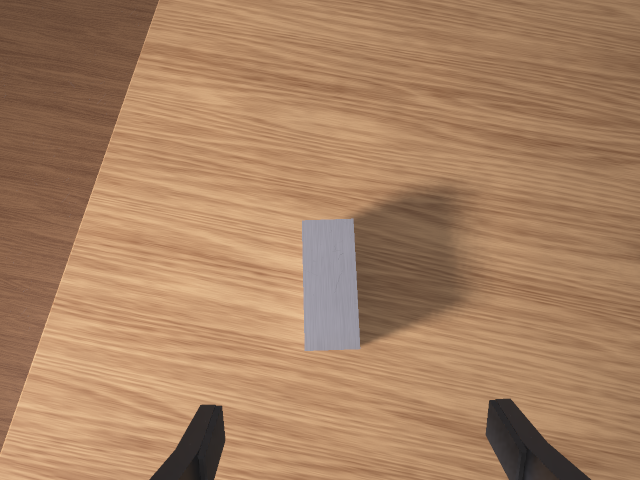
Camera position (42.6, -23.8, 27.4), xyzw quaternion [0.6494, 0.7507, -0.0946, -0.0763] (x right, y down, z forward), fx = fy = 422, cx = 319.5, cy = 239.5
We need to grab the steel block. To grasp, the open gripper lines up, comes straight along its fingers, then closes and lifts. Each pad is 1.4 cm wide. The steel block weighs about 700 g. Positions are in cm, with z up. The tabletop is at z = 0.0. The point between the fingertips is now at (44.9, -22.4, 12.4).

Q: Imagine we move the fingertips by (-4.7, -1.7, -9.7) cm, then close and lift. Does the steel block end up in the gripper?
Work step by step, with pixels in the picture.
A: Open fingertips: (249, 302) and (399, 299)
Their height above the table: 2.7 cm
Way in: clear.
The fingers overlap it by 2.0 cm from their tips.
Width at the pads: 2.9 cm
Once gripped, the pads press on it head-on.
Weight: about 700 g
Center of mass: (329, 287)
The pads can hold that.
Answer: Yes

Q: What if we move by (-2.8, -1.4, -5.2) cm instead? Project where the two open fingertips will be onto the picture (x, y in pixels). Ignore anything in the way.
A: (232, 334) and (417, 330)
